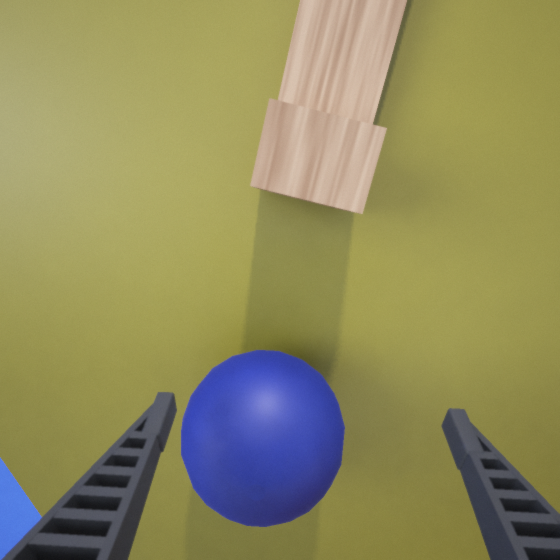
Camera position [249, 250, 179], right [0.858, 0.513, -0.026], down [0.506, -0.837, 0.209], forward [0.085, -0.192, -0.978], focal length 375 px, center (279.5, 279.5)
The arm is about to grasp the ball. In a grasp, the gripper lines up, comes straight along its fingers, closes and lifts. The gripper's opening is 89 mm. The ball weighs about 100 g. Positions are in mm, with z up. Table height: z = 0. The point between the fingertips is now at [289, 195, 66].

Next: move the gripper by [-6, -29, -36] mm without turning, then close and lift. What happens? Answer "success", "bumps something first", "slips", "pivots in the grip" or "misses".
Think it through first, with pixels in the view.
Open fingertips: [159, 402] and [361, 414]
Their height above the table: 30 mm
Way in: clear.
The fingers overlap it by 41 mm from their tips.
Width at the pads: 68 mm
Once gripped, the pads press on it head-on.
Weight: about 100 g
Center of mass: [263, 431]
The pads can hold that.
Answer: success

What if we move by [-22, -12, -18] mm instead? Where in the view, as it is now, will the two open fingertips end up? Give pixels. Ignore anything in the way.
[123, 372] and [357, 385]

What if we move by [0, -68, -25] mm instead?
[121, 492] and [326, 505]

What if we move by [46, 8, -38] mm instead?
[301, 392] and [506, 403]

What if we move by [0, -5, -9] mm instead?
[177, 399] and [426, 413]

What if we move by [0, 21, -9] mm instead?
[211, 341] and [470, 355]

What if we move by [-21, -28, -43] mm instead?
[135, 378] and [330, 389]

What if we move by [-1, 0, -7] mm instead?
[179, 390] and [434, 404]
